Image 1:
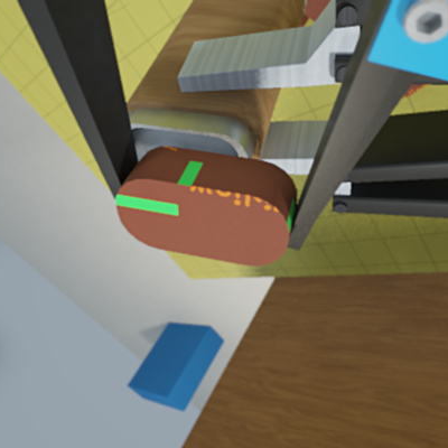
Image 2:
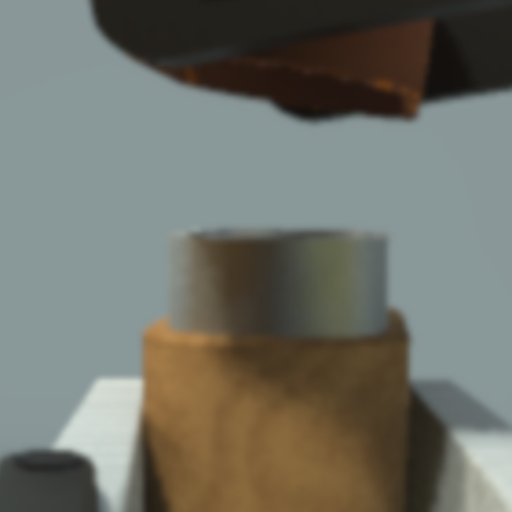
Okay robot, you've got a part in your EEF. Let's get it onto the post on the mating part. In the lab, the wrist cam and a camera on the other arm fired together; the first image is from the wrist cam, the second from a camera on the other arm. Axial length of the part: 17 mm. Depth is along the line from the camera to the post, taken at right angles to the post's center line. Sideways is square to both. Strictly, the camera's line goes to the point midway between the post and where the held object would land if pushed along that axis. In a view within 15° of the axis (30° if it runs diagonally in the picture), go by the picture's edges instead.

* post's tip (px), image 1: (181, 155)
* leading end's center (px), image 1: (216, 189)
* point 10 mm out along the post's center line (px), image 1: (171, 176)
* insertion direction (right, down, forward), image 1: [0.24, -0.79, 0.57]
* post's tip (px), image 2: (286, 232)
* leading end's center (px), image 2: (283, 89)
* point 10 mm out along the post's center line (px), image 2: (287, 132)
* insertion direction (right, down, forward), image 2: [-0.01, 0.98, 0.21]
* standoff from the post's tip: 13.1 mm
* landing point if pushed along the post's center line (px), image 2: (282, 236)
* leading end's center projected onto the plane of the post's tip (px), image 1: (227, 160)
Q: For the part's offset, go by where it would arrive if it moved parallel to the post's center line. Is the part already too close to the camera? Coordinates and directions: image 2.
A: Yes
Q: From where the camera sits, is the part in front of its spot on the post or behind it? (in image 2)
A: in front
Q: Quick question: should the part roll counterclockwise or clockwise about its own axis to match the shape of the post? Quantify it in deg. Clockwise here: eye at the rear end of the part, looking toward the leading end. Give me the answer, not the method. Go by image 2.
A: 2° counterclockwise
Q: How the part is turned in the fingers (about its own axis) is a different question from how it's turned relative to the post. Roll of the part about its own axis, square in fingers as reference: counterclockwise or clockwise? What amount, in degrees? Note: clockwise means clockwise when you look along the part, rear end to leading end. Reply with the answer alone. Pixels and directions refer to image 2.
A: 7° counterclockwise
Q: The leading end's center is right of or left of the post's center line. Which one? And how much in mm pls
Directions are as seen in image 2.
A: 0.4 mm left
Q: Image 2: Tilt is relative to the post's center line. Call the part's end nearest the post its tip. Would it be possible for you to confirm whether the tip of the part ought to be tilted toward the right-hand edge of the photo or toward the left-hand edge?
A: It ought to be tilted toward the right-hand edge.
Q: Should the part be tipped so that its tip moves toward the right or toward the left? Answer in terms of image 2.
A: Its tip should move toward the right.
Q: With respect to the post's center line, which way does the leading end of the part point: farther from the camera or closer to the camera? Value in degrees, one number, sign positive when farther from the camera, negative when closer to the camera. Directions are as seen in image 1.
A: 8
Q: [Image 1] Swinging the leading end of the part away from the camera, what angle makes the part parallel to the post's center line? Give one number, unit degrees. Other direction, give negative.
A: -8
